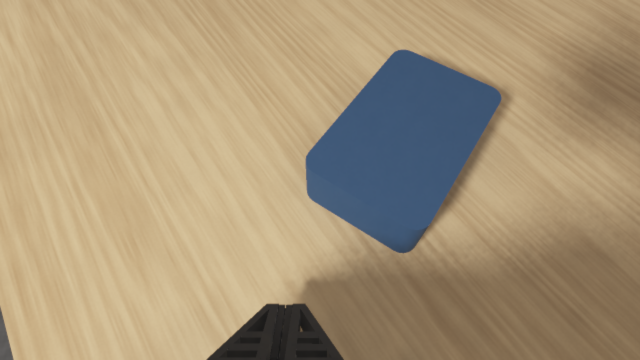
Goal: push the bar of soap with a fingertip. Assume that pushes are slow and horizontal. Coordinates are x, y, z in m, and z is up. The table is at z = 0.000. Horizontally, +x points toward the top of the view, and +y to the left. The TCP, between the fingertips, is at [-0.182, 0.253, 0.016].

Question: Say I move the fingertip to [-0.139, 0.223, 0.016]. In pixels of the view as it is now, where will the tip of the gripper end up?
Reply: [366, 194]

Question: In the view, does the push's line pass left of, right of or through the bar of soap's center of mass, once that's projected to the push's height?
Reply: Through it

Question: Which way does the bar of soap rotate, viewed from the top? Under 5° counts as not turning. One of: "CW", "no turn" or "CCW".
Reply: no turn
